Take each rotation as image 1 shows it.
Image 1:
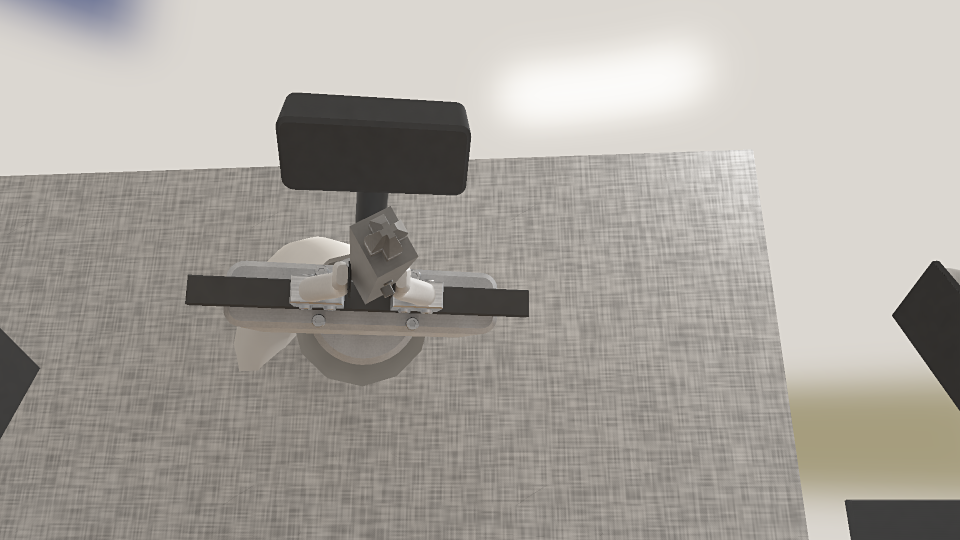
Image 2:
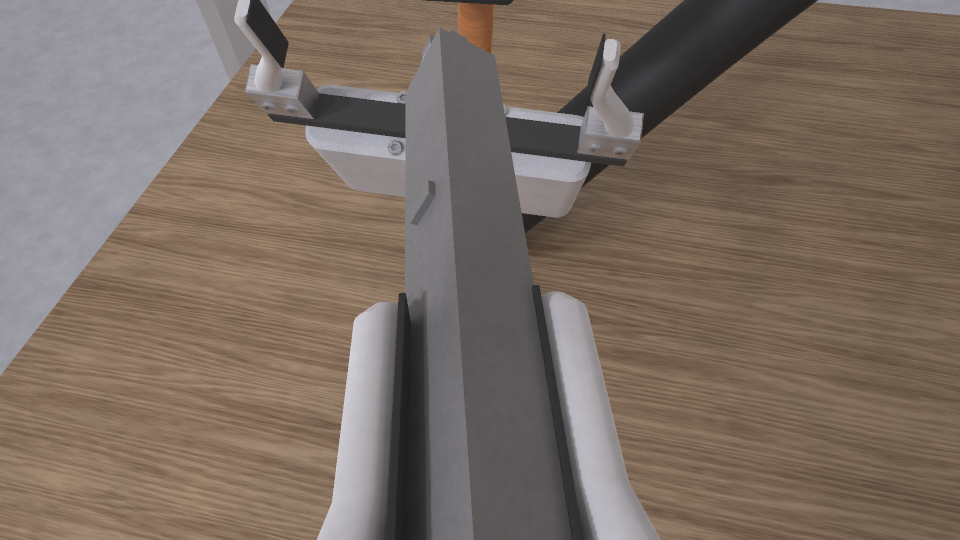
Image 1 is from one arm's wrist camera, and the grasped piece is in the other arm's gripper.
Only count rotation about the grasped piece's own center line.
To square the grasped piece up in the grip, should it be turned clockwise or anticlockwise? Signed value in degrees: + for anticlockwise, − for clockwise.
-31.1
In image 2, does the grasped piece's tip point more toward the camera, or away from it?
away
